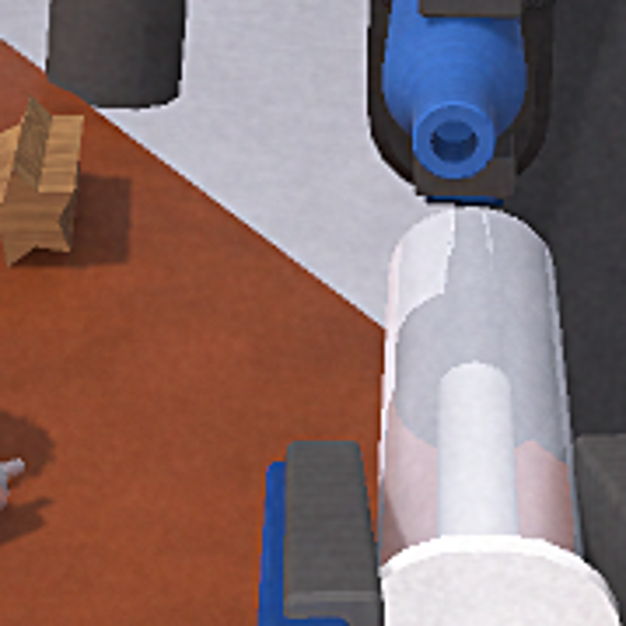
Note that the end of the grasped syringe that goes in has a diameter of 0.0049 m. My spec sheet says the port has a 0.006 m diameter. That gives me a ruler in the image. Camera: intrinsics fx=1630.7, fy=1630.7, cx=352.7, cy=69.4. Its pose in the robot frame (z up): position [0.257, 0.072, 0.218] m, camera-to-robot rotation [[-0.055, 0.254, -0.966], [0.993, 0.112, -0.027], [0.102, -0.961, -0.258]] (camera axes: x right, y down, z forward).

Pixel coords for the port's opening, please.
[454, 142]
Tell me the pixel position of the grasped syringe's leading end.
[469, 220]
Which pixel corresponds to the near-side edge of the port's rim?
[453, 120]
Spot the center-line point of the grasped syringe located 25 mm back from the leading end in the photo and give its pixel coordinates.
[473, 358]
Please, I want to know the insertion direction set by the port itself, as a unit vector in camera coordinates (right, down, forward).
[0.06, -0.31, 0.95]
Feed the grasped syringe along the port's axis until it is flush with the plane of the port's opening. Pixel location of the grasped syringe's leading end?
[468, 128]
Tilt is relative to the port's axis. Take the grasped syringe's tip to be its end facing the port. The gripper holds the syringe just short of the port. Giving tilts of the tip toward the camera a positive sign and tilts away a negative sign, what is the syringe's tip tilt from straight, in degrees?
+10°
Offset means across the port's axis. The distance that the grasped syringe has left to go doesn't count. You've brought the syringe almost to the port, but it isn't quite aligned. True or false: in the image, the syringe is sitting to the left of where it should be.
False
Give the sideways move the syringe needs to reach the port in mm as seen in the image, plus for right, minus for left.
-2 mm
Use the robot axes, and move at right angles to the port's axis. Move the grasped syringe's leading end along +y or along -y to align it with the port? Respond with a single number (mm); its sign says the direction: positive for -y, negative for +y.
2
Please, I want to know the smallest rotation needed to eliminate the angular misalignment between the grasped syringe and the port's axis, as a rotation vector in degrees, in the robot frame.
[0, -10, -2]
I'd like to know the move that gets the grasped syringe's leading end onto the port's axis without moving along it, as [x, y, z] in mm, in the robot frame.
[-0.1, -1.6, -2.1]
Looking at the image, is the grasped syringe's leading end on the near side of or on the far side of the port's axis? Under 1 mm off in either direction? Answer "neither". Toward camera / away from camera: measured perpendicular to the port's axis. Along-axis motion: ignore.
near side
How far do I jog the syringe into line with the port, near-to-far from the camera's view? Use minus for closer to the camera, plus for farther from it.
+2 mm
